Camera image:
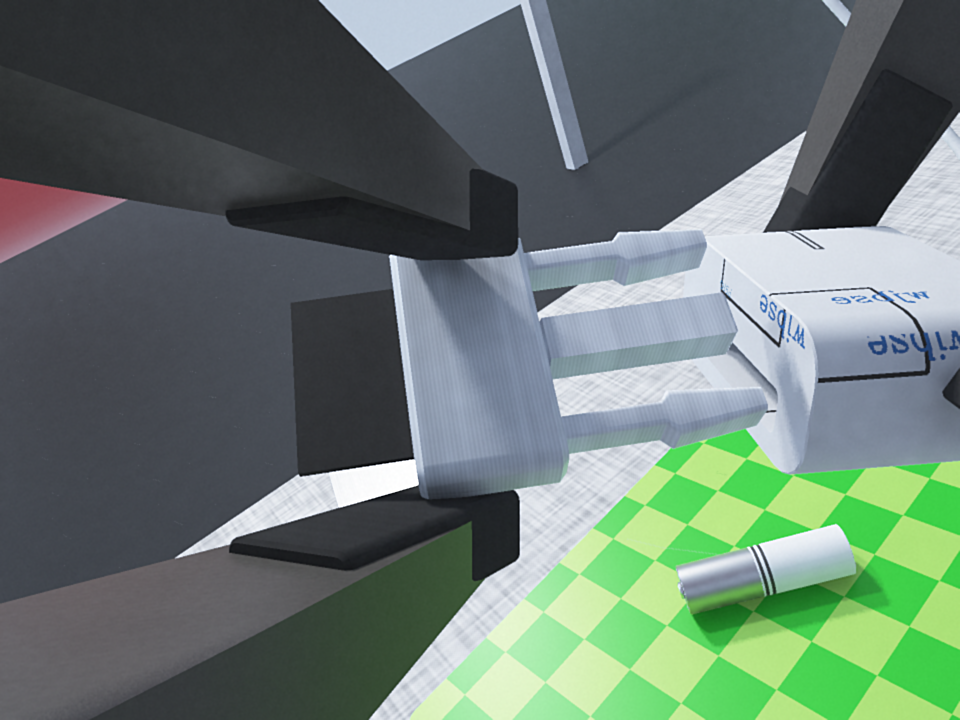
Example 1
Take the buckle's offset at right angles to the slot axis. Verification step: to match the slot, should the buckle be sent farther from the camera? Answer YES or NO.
YES
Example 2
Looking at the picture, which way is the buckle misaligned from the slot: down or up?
Up
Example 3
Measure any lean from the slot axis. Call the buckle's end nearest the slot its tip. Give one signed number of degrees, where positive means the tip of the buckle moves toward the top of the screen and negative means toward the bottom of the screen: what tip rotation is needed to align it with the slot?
-4
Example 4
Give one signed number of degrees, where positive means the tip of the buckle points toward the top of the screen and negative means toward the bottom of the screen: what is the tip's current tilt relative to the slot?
4
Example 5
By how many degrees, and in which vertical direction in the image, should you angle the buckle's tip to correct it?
4° down
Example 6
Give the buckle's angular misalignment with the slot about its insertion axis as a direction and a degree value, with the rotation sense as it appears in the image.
clockwise 34 deg
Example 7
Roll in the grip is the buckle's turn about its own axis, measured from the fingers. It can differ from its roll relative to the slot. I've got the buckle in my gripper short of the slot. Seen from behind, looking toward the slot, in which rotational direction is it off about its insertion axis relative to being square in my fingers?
Counter-clockwise
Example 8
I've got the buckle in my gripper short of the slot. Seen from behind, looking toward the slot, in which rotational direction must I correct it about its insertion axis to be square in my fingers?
Clockwise
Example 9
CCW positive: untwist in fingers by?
-31°
